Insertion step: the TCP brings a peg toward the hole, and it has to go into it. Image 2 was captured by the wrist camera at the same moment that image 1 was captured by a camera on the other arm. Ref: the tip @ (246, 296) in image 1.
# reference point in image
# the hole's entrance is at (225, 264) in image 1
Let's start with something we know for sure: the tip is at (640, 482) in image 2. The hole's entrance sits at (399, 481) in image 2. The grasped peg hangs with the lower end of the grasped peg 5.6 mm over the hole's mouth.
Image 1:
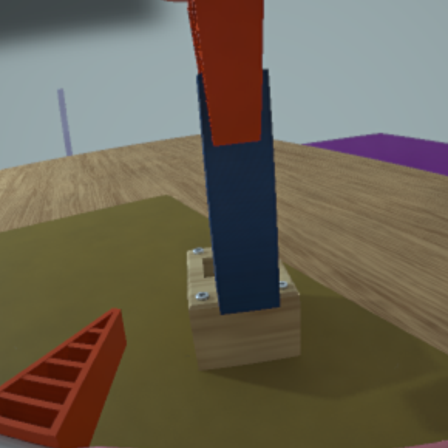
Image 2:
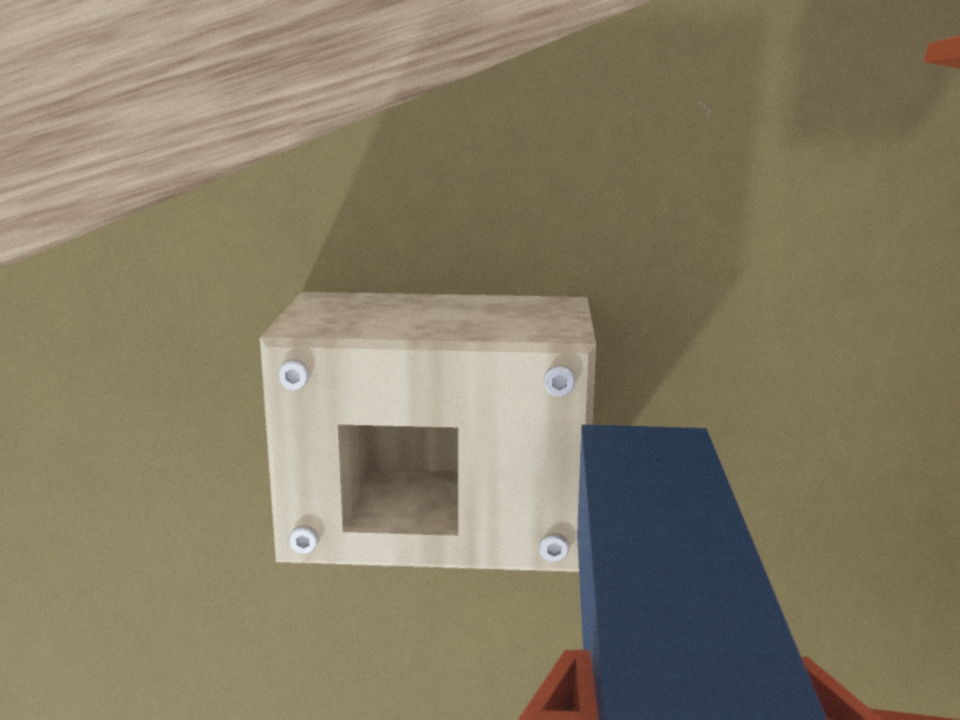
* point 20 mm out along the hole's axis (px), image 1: (221, 220)
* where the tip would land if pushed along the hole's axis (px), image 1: (247, 311)
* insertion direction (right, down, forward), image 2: [0.06, -0.32, 0.95]
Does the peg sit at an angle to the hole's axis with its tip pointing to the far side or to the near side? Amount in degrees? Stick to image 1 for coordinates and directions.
near side, 0.9°
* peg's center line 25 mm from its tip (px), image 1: (241, 225)
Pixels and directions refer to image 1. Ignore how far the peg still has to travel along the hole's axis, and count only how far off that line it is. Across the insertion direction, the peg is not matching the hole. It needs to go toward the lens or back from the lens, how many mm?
Back from the lens, 37.9 mm.
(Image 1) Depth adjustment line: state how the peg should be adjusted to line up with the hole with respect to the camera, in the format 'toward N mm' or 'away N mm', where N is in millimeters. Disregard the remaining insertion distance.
away 37.9 mm
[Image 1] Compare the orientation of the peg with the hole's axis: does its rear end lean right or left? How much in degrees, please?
right, 0.9°
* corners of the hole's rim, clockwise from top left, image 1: (201, 258), (245, 252), (252, 271), (203, 278)
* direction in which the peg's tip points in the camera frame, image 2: [0.07, -0.30, 0.95]
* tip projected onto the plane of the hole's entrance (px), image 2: (636, 467)
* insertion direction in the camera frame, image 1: [0.09, 0.95, 0.28]
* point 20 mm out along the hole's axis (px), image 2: (380, 542)
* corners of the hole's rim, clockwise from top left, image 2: (337, 424), (458, 427), (458, 535), (342, 532)
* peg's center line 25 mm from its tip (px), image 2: (657, 564)
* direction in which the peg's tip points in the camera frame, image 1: [0.08, 0.96, 0.27]
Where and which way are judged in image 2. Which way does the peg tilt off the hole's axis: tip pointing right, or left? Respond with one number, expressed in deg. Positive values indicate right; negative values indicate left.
0.9
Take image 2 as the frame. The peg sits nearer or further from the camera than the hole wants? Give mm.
Nearer, 4.6 mm.
